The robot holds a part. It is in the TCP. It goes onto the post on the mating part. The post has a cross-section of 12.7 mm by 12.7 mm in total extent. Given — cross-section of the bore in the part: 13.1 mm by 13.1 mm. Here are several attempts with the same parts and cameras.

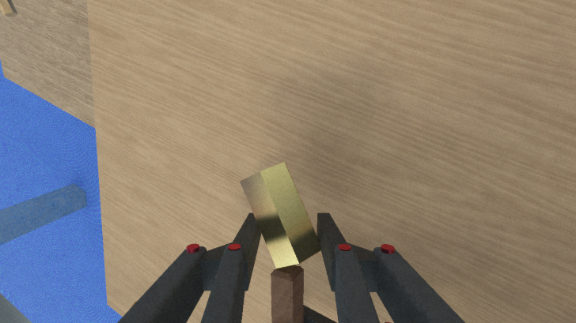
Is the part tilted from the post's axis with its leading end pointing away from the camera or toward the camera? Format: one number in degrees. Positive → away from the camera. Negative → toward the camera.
-13

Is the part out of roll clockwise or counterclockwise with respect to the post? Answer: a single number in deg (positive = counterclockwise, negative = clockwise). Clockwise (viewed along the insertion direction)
+29

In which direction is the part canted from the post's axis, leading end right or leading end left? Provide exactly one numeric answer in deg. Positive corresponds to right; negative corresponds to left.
+23

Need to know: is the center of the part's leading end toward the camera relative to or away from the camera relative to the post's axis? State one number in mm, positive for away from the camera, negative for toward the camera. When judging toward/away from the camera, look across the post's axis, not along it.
-2.4

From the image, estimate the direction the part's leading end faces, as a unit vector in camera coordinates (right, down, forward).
[0.40, 0.92, -0.06]

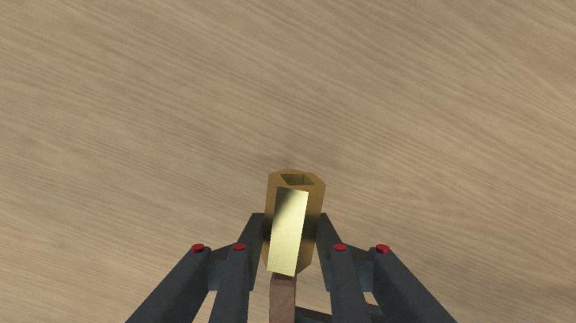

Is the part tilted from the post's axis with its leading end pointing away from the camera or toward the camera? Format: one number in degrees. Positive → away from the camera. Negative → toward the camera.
+7

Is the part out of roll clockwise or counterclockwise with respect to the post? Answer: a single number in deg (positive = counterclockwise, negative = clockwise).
+26

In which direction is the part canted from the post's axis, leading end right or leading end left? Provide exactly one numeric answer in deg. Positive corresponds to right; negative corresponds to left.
-5

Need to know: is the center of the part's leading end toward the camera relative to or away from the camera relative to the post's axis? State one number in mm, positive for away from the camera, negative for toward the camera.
+2.3

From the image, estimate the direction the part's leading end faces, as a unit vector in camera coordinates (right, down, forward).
[-0.12, 0.93, 0.35]

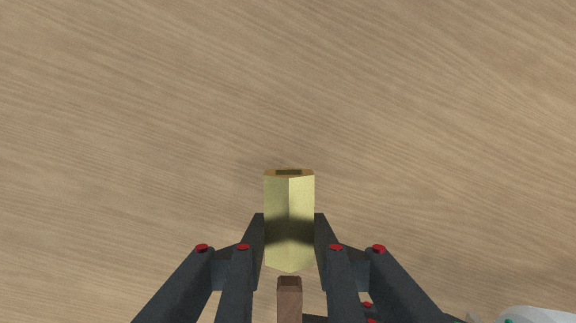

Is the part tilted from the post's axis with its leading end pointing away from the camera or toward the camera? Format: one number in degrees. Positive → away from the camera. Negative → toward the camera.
0

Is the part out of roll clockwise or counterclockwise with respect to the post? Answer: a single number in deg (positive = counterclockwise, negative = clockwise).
0

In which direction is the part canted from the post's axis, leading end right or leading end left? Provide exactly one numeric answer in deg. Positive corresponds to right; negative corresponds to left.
0

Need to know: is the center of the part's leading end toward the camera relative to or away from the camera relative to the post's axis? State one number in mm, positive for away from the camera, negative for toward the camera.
0.0

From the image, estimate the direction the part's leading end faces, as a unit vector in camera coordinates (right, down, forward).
[0.01, 0.98, 0.18]

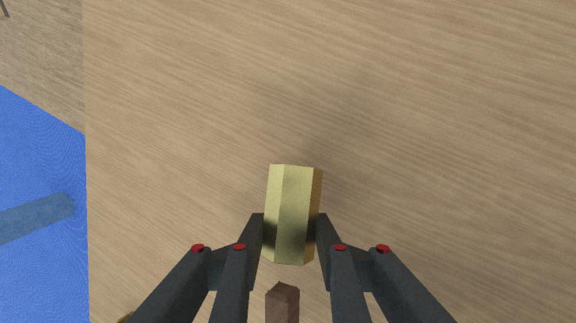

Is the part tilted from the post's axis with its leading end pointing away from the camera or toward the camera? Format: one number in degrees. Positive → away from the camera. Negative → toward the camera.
-11

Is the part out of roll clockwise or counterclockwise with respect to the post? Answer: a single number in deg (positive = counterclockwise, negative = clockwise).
+1

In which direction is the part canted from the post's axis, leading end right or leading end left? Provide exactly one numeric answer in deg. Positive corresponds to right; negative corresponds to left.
-6

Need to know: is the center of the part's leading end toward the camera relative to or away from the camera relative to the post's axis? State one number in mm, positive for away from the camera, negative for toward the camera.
+5.3

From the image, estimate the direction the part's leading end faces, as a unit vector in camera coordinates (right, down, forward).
[-0.11, 0.99, -0.05]

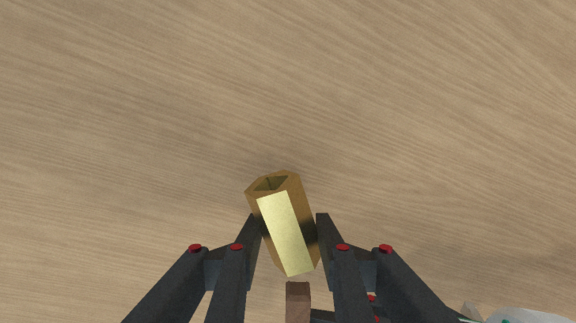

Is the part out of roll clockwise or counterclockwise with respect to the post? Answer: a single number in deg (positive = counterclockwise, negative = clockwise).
-26

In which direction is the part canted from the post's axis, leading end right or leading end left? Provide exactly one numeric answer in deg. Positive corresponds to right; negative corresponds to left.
+18

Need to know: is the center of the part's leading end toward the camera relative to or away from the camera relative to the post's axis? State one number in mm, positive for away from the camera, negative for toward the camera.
+6.1

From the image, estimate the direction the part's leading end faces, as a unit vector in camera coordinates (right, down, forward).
[0.31, 0.88, 0.35]

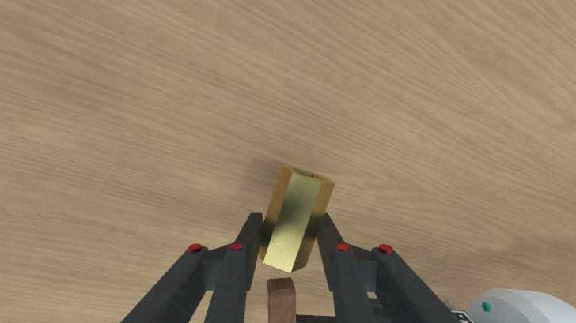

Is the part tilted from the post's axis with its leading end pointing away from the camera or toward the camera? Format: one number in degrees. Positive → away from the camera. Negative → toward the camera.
-3

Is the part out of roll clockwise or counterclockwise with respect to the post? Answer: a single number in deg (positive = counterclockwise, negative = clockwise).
+15

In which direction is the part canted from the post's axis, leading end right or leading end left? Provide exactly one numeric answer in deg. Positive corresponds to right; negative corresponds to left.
-18

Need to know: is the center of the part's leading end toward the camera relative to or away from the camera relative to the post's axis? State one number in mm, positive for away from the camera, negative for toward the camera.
+7.0

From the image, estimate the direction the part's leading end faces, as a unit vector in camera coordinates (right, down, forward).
[-0.30, 0.94, 0.15]

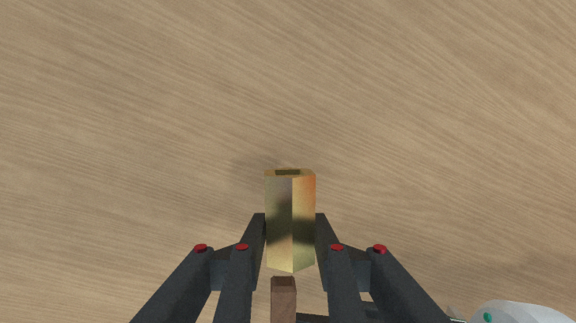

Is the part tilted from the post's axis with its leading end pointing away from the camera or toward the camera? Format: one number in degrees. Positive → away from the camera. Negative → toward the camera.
-1

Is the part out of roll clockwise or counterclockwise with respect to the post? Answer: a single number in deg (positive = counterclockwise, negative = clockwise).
+2

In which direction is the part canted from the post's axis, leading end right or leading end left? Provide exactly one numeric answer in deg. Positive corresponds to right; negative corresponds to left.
+2

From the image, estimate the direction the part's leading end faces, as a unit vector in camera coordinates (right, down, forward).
[0.01, 0.98, 0.18]

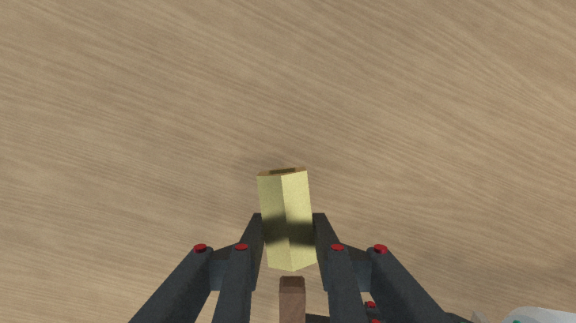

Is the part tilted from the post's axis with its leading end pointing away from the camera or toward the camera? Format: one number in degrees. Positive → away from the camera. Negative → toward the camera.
-4

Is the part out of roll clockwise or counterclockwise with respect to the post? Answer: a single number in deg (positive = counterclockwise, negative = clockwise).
0

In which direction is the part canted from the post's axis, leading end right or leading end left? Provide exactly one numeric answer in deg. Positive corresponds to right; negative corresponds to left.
+6

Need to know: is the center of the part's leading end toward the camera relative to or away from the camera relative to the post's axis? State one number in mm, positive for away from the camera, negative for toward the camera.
+3.2

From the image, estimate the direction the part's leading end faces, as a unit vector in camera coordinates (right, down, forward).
[0.12, 0.98, 0.13]
